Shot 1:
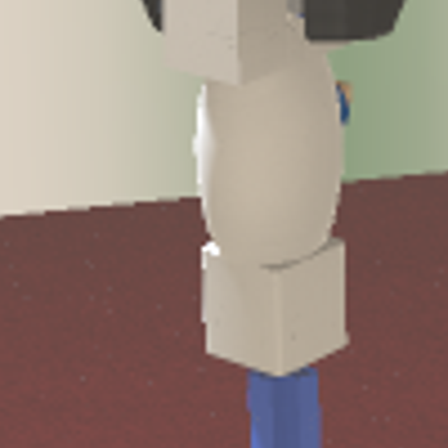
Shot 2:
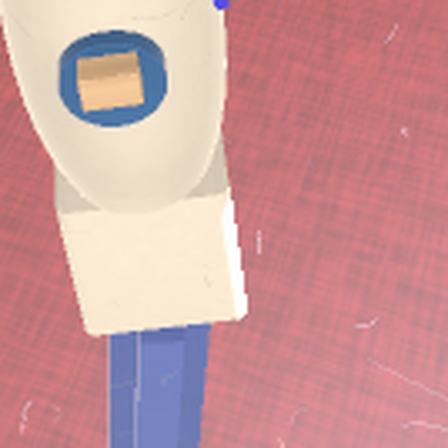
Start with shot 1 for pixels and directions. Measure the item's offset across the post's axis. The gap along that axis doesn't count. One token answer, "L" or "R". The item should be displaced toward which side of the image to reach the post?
R
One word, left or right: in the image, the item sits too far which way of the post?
left
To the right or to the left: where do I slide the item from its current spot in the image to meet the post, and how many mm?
To the right, 0.7 mm
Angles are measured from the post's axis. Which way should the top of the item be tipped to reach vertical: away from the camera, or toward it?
away
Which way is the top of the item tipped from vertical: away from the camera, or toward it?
toward
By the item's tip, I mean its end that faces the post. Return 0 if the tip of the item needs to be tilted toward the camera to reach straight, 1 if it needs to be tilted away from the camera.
0
